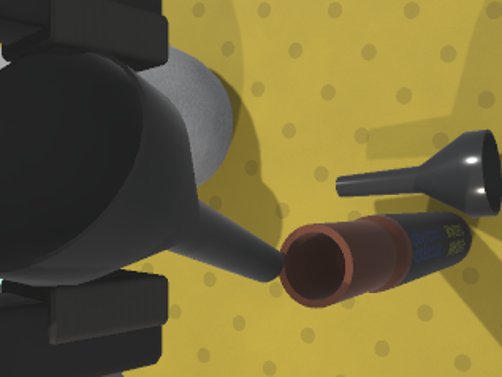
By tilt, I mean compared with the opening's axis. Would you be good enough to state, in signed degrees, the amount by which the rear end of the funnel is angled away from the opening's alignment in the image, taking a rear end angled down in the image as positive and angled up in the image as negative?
-18°
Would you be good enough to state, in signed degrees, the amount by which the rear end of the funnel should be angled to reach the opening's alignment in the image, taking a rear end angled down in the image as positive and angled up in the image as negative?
+18°
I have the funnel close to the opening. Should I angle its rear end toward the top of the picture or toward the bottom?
Bottom
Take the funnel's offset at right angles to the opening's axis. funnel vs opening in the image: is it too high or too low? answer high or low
high
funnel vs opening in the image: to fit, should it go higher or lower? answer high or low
low
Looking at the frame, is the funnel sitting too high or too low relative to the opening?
Too high
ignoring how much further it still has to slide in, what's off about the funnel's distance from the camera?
it's too far
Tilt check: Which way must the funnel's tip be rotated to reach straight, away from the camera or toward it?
The tip must be rotated 11° toward the camera.
